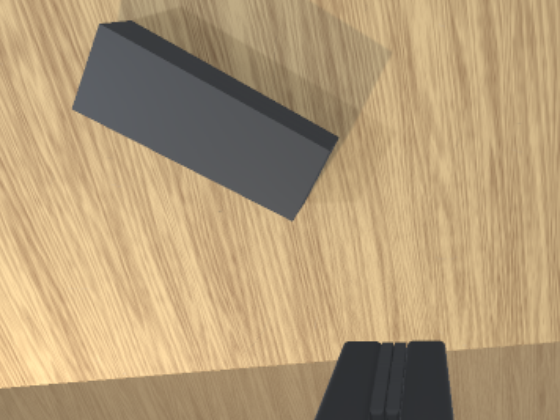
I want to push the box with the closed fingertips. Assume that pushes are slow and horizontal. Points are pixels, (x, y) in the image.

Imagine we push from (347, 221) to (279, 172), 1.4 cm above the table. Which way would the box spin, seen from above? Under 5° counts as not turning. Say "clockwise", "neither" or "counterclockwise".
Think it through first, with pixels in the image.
In the image, it goes mostly left.
The center of mass is at (214, 124).
The push's line passes through the center of mass.
Pushing left, through the center of mass, slides it with almost no turn.
Answer: neither
